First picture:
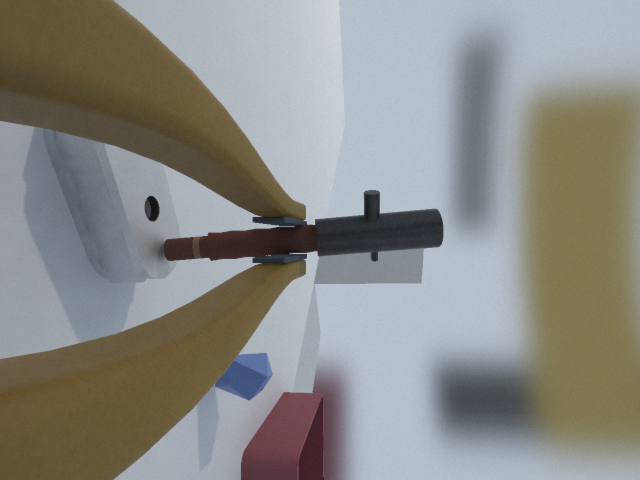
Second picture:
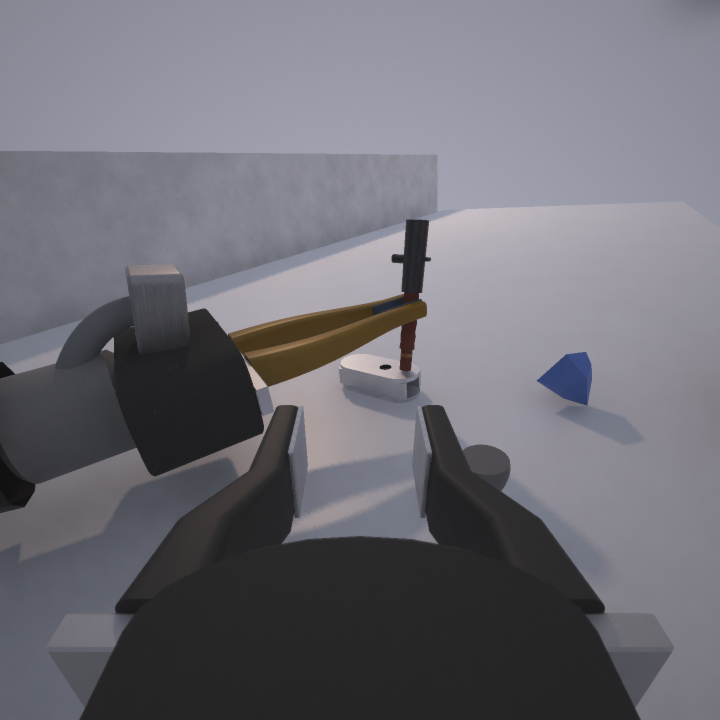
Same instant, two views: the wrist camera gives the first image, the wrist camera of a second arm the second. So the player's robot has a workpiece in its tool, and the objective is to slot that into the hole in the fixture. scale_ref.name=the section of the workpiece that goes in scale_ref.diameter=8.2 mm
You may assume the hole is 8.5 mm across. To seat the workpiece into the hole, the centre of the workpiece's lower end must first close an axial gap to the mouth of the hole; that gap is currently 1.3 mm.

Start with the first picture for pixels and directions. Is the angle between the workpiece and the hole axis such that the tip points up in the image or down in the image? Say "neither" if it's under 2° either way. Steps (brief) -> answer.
Tip at x=167, y=250
50 mm back along its center line: x=303, y=238
If it were straight, that would be at x=301, y=247
The difference has a component of 7.6 px up in the image
At about 2.76 px/mm, that's 7.6 / 2.76 = 2.8 mm
Its tail end leans asin(2.8 / 50) = 3° that way, so its tip points down in the image
So: down

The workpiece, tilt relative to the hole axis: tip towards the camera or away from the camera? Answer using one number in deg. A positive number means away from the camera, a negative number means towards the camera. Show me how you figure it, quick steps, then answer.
If it were straight, the workpiece would be seen about 60° from end-on
It's seen about 70° from end-on
Its tail end leans 70 - 60 = 10° away from the camera, so its tip points towards the camera
So: -10

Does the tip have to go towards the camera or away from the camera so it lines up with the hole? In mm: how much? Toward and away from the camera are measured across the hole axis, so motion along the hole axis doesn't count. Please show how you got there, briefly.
The first picture: tip at x=167, y=250, hole at x=152, y=208
The second picture: tip at x=405, y=369, hole at x=385, y=367
Let g be the gap along the axis, d the offset away from the first picture's camera, and s the offset downward in the first picture
s ≈ 15.0 mm
In the first picture it looks 4.1 mm out along the axis: 0.85 g + 0.52 d - 0.03 s = 4.1
In the second picture it looks 13.9 mm across the axis (right is positive): 0.83 d + 0.56 s = 13.9
Solving: g = 1.3 mm, d = 6.6 mm
So: 6.6 mm towards
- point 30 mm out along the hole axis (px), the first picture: x=234, y=205
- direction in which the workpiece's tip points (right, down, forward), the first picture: [-1.00, 0.08, -0.05]
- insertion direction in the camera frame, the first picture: [-0.99, 0.02, 0.13]
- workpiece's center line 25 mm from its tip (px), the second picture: x=408, y=335
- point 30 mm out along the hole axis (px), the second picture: x=383, y=328
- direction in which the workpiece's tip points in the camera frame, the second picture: [-0.05, 0.96, 0.27]
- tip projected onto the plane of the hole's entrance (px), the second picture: x=405, y=371
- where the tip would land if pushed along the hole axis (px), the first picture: x=164, y=250

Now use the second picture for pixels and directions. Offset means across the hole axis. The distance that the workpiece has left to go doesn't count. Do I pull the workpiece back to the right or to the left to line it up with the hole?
left

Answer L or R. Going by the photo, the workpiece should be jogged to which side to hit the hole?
L
